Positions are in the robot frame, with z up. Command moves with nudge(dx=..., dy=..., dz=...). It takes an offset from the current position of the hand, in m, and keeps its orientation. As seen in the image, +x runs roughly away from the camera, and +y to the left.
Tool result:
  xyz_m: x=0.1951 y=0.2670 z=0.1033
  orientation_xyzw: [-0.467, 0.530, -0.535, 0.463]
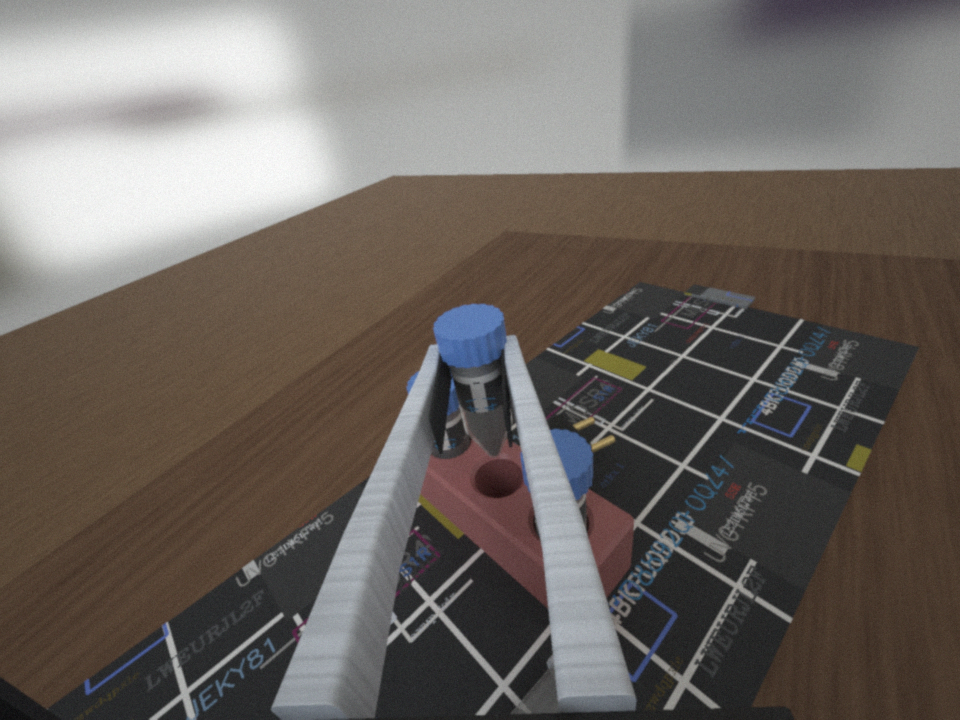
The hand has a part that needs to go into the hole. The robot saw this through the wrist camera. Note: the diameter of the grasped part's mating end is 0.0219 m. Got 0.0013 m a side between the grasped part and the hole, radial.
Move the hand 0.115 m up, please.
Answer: nudge(dx=0.0000, dy=0.0000, dz=0.1150)
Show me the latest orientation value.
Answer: [-0.467, 0.530, -0.535, 0.463]
